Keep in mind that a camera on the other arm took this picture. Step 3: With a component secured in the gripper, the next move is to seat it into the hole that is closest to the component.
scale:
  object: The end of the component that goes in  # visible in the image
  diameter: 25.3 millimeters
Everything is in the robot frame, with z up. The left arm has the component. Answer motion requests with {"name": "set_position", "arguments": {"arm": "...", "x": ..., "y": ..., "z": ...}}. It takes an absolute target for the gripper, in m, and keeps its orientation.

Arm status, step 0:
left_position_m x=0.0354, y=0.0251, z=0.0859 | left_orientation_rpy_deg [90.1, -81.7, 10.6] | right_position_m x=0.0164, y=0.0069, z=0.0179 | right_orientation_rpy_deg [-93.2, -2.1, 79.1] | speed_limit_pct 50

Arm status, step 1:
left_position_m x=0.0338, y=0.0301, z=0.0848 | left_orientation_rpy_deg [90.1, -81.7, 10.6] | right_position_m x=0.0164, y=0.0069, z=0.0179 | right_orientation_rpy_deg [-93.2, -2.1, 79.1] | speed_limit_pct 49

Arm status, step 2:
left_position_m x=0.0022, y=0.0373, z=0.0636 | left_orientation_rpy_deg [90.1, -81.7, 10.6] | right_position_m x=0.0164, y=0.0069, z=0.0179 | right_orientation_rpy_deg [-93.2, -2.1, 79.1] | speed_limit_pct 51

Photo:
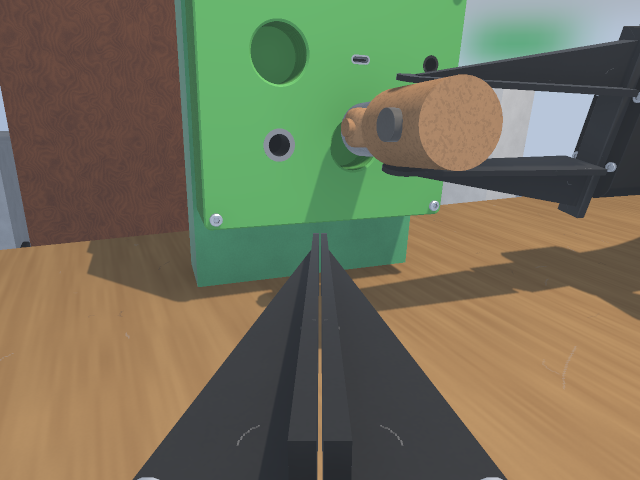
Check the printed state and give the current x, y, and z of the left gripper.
x=0.0022, y=0.0373, z=0.0636
